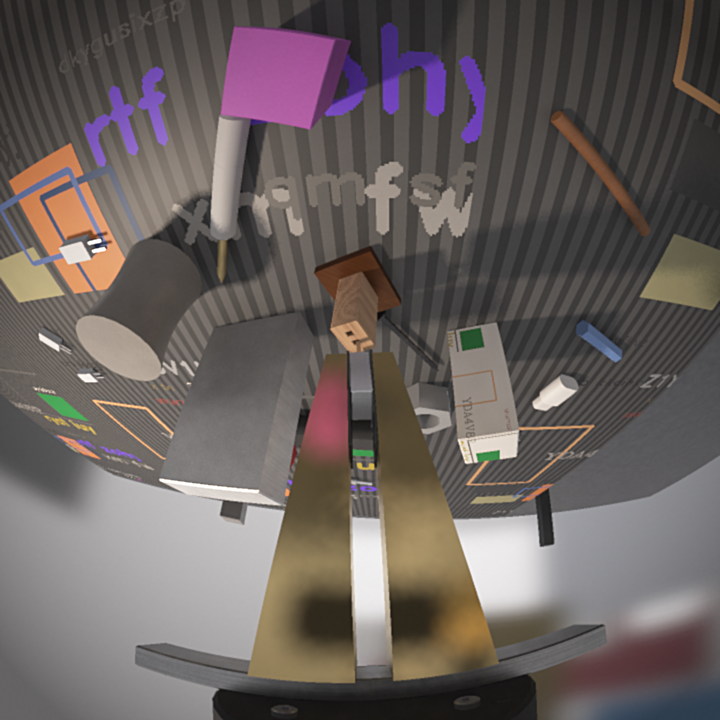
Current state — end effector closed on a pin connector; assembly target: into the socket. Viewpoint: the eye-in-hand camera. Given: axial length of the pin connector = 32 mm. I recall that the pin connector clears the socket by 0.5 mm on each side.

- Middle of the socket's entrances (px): (353, 338)
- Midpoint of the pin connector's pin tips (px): (358, 348)
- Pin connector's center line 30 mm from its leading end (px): (361, 401)
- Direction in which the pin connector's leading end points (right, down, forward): [-0.04, -0.54, 0.84]
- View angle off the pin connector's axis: 31°
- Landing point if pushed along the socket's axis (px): (358, 346)
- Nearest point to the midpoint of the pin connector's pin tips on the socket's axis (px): (353, 341)
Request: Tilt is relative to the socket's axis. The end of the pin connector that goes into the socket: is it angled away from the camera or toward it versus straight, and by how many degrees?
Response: Away from the camera, 21°
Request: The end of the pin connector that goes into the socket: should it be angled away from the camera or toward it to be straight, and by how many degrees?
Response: Toward the camera, 21°
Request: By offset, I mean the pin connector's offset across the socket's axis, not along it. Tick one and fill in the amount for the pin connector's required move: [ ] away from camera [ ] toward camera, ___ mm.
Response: Toward camera, 4.0 mm
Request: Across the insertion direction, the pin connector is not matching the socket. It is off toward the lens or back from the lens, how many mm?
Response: Back from the lens, 4.0 mm.
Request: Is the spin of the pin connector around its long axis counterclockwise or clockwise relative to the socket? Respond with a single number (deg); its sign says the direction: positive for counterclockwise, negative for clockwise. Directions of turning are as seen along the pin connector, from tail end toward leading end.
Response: -26
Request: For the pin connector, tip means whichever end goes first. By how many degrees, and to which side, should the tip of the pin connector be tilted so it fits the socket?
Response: 4° to the right
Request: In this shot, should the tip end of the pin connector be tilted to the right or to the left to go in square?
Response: It should be tilted to the right.
